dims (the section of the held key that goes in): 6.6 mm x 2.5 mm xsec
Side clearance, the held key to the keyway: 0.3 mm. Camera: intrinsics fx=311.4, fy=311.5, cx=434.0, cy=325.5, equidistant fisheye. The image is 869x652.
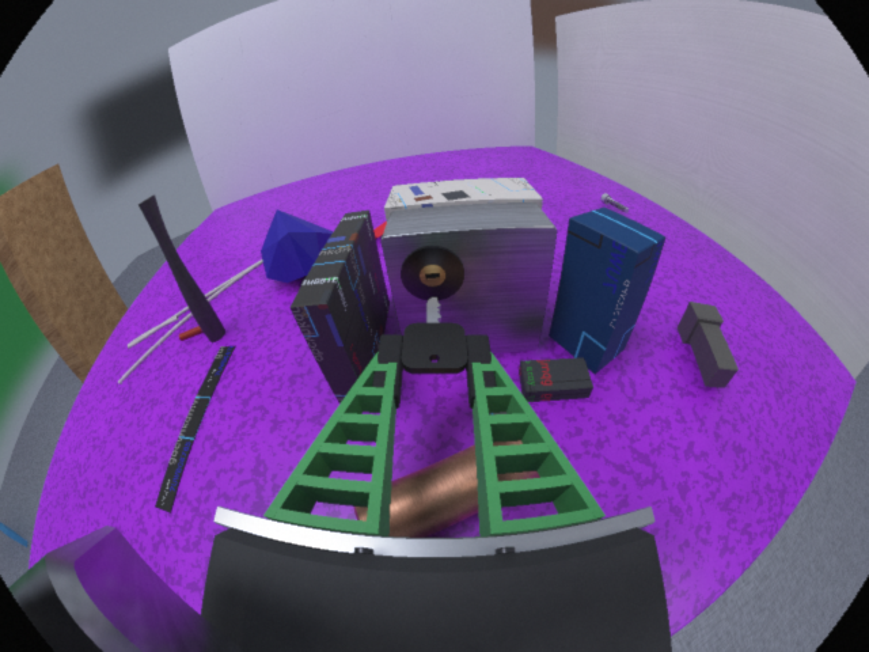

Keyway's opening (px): (432, 275)
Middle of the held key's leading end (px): (434, 299)
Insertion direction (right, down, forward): [0.00, -0.68, 0.74]
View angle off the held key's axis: 37 degrees
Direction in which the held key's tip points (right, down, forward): [0.00, -0.67, 0.74]
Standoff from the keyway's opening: 0.0103 m
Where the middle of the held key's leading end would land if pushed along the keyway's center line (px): (434, 286)
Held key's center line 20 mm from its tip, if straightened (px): (434, 327)

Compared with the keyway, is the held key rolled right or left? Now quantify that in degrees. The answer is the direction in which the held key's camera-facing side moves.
Hard to tell from this view: somewhere between 18 degrees left and 11 degrees right. I'd look again from closer, or from another side.

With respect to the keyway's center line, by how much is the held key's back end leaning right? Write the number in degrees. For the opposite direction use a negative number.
0

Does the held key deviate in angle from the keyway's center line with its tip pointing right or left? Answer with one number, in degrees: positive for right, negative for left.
0

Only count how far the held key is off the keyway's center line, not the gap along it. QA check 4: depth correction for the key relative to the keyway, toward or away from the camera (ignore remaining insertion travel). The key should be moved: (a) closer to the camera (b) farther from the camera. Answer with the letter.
a

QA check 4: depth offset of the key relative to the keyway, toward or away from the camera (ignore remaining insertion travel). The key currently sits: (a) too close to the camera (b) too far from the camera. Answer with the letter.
b
